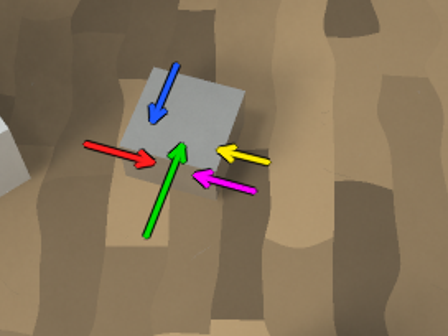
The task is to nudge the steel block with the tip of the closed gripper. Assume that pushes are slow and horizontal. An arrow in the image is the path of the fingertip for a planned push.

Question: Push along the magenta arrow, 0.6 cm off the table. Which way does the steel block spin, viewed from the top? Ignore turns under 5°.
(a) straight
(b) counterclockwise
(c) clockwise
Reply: c
